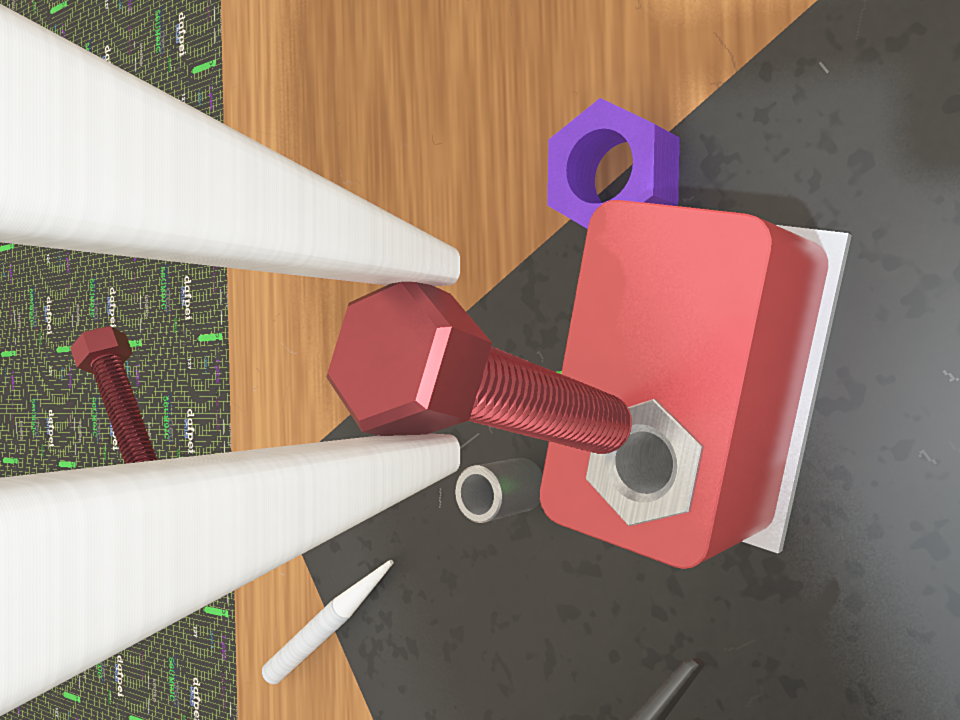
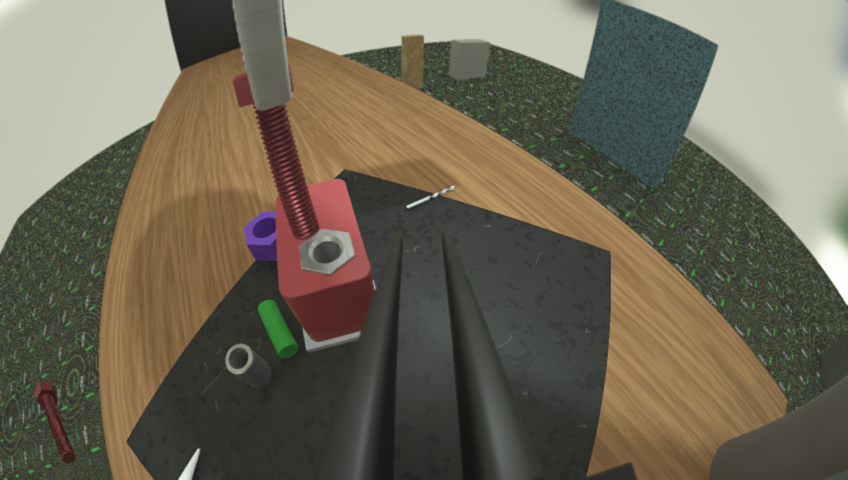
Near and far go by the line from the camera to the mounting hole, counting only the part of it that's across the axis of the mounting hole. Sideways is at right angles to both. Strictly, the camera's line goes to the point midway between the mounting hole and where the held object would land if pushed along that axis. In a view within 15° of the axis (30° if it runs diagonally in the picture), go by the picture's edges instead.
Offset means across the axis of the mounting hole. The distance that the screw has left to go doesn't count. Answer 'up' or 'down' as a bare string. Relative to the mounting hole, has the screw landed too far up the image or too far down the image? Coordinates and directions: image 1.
up

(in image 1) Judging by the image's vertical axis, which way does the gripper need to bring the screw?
Down

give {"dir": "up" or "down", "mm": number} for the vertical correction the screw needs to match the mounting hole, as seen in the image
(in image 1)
{"dir": "down", "mm": 11.5}

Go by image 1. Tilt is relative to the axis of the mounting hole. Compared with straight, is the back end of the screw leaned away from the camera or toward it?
Toward the camera

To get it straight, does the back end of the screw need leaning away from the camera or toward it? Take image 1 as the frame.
Away from the camera

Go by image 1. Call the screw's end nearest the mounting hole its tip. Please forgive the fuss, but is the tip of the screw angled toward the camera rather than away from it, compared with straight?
No

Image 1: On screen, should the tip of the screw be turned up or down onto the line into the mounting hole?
up

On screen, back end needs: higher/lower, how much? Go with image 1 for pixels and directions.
Lower, 11°

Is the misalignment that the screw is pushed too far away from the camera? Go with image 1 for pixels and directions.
Yes
